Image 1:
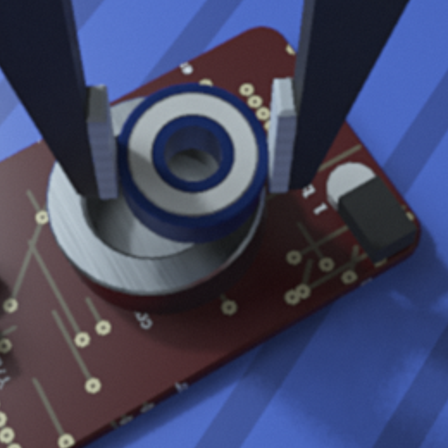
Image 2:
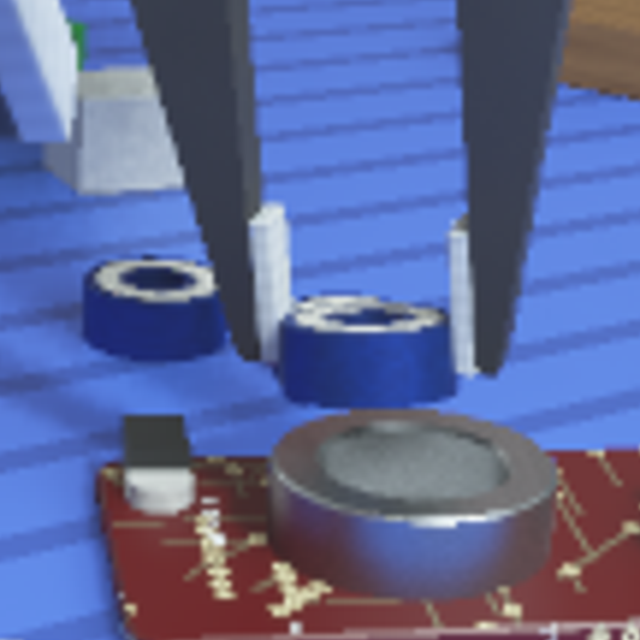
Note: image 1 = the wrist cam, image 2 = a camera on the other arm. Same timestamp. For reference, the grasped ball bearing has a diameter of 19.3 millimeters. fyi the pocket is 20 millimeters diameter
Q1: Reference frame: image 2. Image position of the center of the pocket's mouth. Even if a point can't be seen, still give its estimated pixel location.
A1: [415, 460]
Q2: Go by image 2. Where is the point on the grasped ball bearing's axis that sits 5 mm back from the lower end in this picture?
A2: [369, 346]
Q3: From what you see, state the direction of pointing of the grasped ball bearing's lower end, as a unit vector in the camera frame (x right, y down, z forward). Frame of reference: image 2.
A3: [-0.01, 0.99, 0.15]
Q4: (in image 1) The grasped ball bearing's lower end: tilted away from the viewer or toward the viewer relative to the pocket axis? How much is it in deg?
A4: 9.5° away
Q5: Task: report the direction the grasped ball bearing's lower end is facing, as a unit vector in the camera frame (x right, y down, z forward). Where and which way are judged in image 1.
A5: [-0.05, 0.25, 0.97]
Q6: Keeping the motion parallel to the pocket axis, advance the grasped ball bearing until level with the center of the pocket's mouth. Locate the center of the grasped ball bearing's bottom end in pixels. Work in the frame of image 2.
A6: [365, 446]
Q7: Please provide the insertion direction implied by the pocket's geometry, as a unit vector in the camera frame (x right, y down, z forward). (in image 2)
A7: [-0.11, 0.95, 0.30]
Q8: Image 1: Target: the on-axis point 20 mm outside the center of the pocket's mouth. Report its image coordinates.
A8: [129, 117]
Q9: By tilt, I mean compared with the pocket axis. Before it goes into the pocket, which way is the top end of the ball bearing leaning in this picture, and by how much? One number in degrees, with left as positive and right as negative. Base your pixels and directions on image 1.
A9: -4.9°
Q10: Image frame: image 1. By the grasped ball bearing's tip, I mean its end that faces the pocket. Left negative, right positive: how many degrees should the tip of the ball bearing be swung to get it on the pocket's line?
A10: 4.9°
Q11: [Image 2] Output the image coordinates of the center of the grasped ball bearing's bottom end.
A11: [369, 391]
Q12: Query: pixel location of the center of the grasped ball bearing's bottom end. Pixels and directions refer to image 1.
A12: [192, 174]
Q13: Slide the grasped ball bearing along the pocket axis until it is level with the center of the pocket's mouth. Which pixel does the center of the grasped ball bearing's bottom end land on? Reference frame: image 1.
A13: [197, 194]
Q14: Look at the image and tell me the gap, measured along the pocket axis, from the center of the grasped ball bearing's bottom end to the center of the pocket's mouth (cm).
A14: 0.65
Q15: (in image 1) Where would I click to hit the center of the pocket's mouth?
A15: [154, 189]
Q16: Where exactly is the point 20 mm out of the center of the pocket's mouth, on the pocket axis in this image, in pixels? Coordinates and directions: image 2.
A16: [429, 285]
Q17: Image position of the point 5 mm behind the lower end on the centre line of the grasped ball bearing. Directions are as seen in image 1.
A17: [192, 161]
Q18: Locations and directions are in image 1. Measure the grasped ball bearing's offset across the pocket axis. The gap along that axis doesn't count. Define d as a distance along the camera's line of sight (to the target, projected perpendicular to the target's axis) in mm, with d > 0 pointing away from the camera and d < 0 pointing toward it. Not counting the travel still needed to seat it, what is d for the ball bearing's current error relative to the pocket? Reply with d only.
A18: -2.7
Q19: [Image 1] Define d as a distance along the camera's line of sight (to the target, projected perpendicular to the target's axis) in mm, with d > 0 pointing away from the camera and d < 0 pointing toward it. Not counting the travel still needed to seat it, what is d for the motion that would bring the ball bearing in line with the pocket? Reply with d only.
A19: 2.7
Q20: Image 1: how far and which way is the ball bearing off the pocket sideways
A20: 5.6 mm right
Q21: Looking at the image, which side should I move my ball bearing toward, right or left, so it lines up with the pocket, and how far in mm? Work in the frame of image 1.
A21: Left, 5.6 mm
